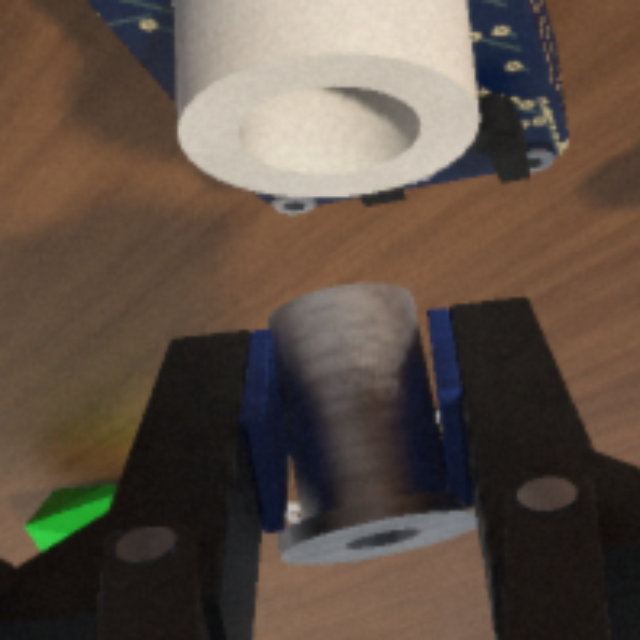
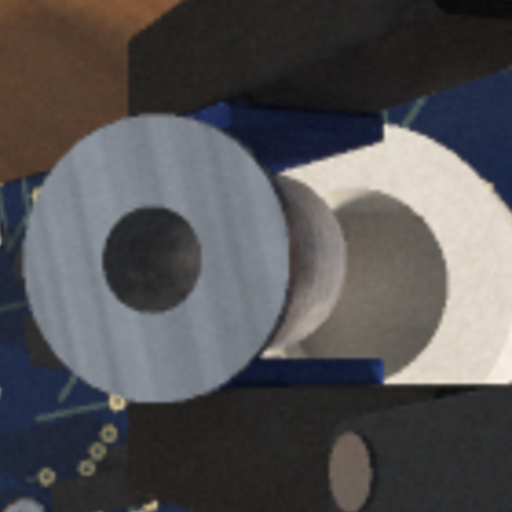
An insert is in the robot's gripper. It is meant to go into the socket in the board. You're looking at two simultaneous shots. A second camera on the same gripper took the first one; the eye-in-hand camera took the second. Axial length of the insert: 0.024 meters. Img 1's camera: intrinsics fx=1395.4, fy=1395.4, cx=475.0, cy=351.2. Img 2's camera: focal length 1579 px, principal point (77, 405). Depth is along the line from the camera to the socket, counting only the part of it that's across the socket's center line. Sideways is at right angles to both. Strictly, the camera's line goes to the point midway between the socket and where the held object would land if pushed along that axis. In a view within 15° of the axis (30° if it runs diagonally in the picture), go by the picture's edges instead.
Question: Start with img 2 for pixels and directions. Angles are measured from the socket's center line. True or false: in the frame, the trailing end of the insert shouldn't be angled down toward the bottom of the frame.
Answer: True
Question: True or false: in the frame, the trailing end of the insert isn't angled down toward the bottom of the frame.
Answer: False
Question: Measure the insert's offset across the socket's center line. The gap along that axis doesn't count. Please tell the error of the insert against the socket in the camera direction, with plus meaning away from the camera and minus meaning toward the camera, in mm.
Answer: +3.0 mm
